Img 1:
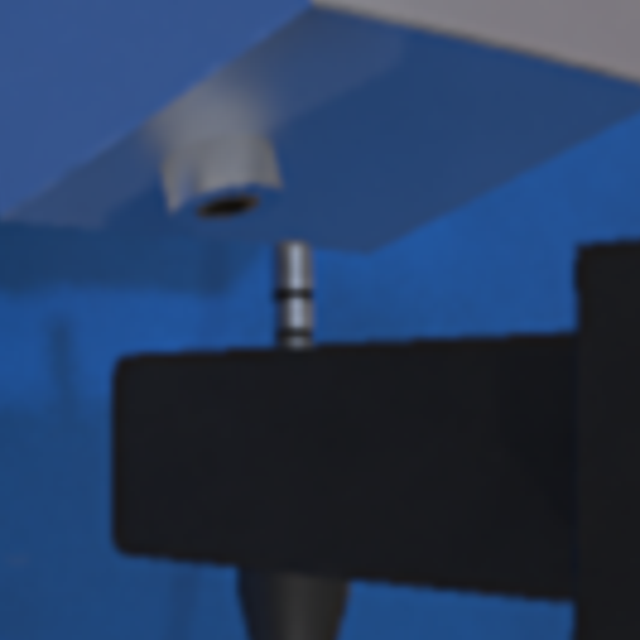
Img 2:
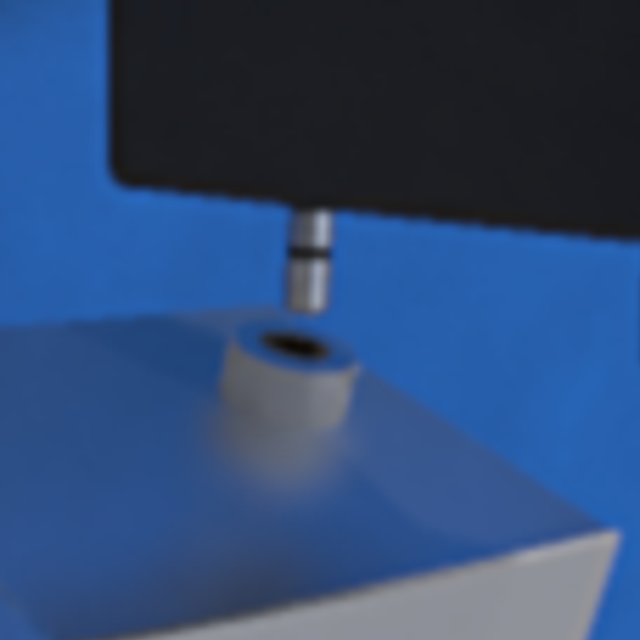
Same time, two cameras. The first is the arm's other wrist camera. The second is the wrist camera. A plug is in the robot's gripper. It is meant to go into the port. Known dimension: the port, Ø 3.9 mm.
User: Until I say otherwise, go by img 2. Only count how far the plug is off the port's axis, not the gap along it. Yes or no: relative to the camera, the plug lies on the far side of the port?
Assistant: No
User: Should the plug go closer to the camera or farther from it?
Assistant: Farther
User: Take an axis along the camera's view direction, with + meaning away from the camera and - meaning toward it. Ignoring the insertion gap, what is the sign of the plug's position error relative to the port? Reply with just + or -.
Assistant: -
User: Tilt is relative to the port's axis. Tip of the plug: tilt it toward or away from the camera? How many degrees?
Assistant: Away, 11°
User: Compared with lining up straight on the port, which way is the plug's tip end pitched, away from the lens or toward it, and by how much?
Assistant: Toward the lens, 11°
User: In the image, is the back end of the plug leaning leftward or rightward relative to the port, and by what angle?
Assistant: Leftward, 9°
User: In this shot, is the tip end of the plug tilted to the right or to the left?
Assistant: It's tilted to the right.
